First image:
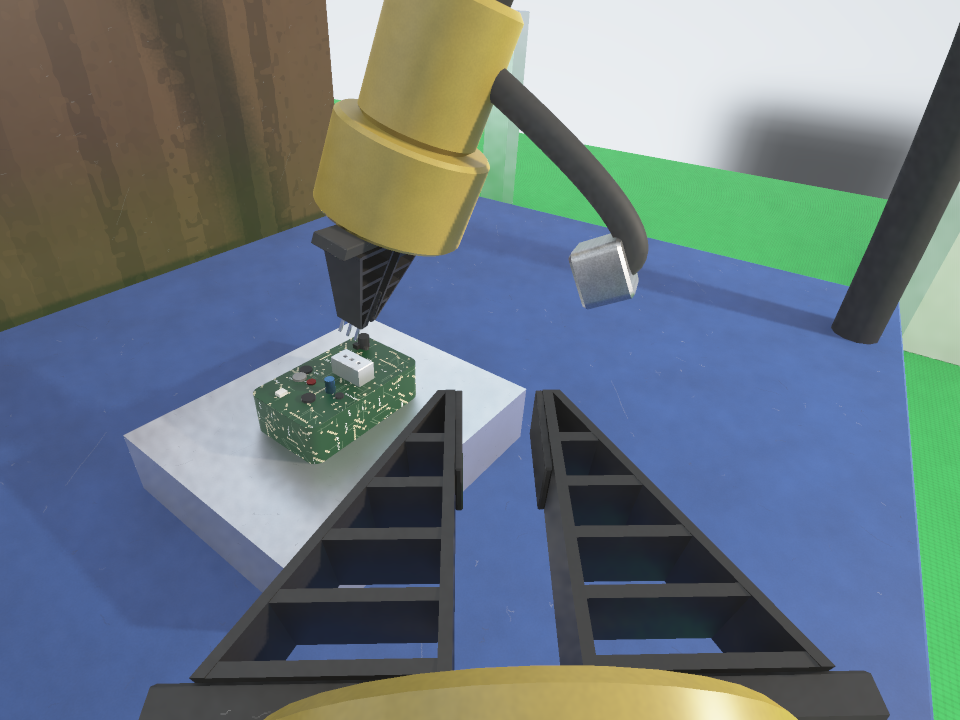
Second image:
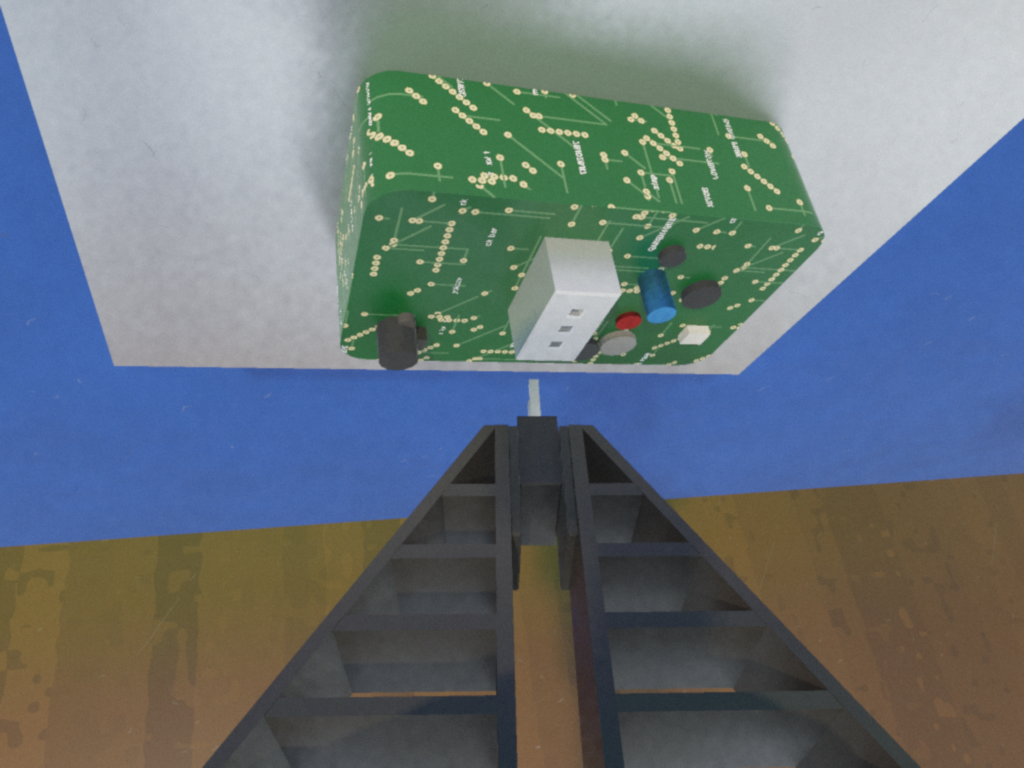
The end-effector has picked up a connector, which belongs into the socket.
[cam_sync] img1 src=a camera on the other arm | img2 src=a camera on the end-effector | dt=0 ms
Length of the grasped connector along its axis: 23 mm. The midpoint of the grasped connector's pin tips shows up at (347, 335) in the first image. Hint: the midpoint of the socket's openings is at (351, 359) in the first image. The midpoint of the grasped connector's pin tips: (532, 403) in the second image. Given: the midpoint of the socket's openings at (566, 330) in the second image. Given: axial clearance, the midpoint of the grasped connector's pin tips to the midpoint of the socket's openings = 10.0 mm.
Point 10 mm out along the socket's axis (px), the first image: (350, 343)
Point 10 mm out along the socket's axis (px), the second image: (576, 382)
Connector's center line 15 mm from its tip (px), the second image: (536, 473)
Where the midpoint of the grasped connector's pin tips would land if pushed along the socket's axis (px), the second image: (523, 353)
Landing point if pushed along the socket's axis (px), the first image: (348, 350)

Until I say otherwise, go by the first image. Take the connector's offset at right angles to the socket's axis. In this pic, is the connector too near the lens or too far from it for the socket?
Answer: Too far

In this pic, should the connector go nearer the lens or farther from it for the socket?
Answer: Nearer

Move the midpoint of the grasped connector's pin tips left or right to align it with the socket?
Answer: Right

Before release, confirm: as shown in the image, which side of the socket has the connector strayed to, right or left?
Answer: Left

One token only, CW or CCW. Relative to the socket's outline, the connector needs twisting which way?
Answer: CW

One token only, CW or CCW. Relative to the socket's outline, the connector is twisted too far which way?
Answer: CCW

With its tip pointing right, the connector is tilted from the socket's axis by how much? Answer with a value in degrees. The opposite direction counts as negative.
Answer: -18

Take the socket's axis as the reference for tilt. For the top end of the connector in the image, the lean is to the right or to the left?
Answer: right
